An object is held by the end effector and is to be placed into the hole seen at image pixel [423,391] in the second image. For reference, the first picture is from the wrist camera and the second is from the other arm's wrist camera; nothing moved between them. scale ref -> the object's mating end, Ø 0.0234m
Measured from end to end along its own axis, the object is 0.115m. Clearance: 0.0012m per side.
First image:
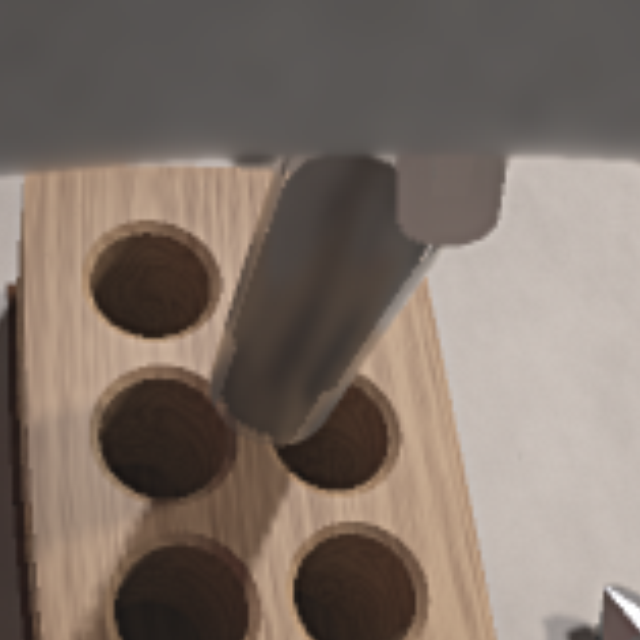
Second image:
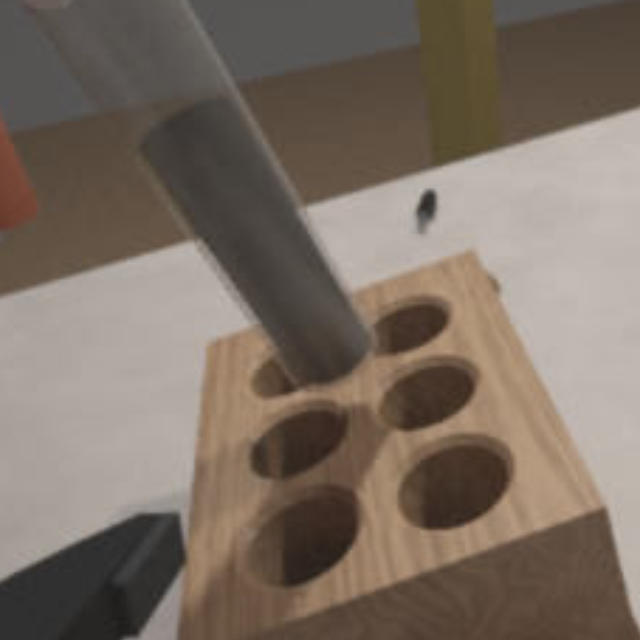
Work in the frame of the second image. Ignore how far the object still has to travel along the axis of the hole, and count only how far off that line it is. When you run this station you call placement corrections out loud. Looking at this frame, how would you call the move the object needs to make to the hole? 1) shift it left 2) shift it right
2
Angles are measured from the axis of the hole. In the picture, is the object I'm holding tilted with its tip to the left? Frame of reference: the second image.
No
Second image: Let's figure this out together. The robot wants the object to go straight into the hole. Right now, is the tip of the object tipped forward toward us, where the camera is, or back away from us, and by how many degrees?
Back away from us, 3 degrees.
